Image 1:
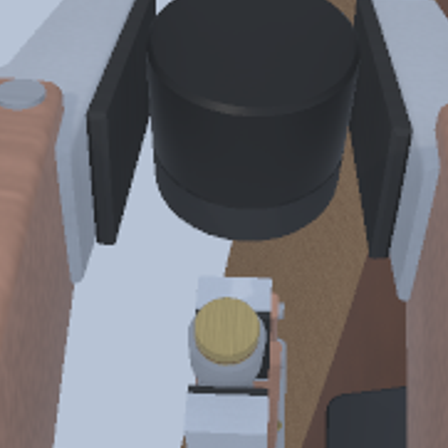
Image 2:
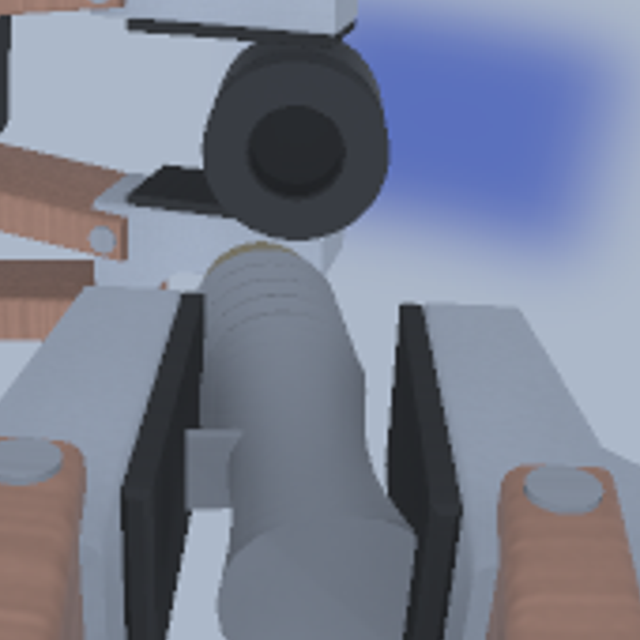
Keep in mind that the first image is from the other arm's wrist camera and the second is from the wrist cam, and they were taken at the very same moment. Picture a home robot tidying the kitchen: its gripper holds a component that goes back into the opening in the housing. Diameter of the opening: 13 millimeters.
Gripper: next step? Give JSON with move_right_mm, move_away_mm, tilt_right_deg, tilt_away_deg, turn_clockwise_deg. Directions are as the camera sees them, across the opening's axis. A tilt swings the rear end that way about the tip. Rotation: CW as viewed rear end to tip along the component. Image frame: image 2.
{"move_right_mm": 2.6, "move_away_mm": -2.2, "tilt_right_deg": -9, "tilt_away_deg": 0, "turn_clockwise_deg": 0}
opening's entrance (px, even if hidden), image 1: [246, 167]
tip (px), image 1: [227, 325]
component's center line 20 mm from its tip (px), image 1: [226, 357]
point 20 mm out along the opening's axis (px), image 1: [242, 246]
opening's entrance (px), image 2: [295, 153]
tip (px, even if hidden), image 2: [257, 293]
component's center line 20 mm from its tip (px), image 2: [279, 389]
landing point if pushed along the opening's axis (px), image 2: [275, 166]
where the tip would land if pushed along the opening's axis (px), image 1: [231, 180]
